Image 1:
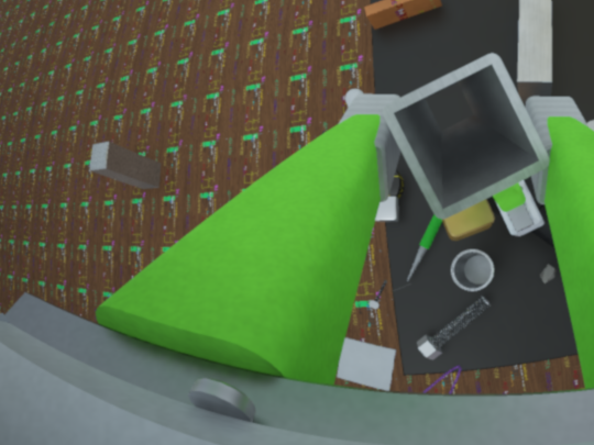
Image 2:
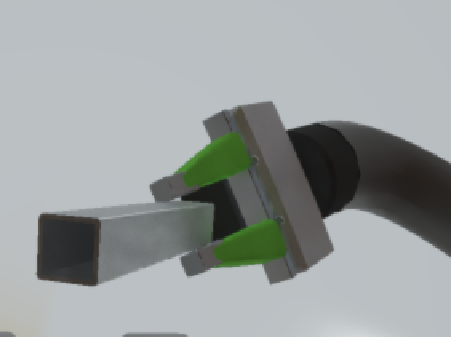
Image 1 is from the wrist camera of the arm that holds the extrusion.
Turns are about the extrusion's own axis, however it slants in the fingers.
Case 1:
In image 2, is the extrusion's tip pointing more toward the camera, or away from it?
toward

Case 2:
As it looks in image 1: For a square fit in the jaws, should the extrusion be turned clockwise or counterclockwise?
clockwise

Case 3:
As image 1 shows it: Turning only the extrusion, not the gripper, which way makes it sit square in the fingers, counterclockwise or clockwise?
clockwise

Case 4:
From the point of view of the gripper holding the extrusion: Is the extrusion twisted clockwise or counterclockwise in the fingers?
counterclockwise

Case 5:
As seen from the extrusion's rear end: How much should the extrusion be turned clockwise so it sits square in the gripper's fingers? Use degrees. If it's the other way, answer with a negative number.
27
